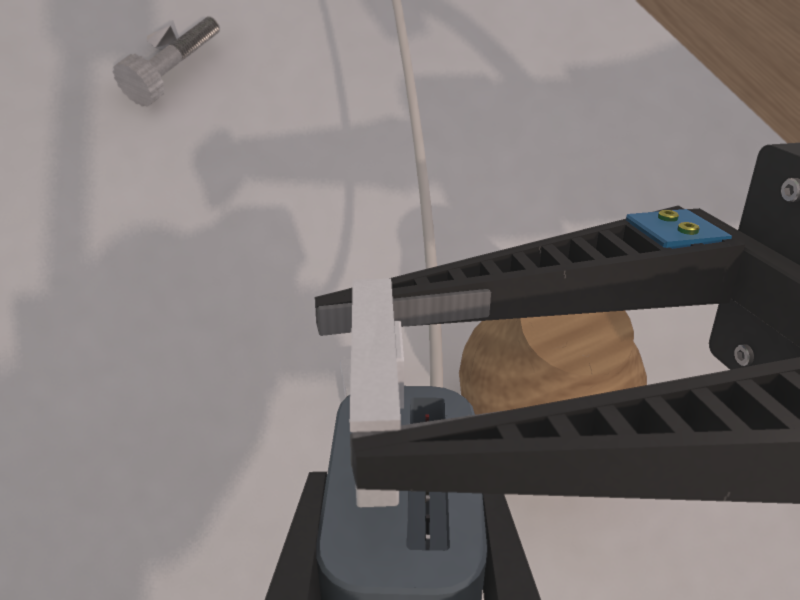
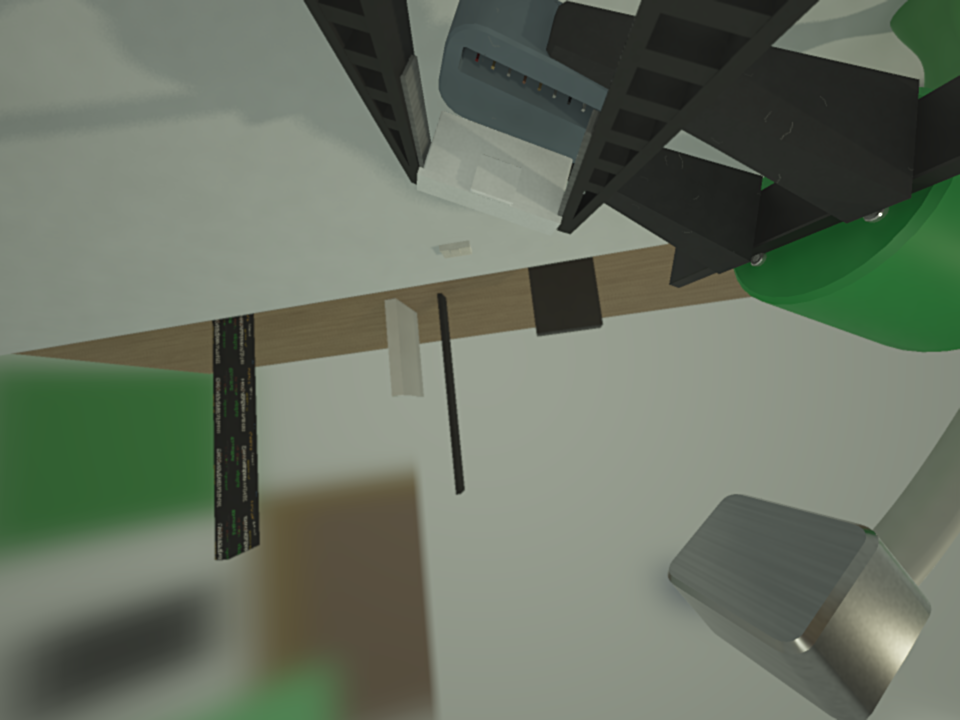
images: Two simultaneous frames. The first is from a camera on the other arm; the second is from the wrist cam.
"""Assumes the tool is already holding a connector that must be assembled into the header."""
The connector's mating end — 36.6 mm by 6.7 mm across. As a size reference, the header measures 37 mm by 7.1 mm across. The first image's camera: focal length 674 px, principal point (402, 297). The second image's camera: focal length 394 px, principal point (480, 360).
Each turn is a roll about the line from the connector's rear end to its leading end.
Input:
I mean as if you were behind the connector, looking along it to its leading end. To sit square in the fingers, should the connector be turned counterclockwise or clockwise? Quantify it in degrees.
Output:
10.5° counterclockwise
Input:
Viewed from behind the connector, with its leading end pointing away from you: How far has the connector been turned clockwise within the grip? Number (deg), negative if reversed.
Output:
10.5
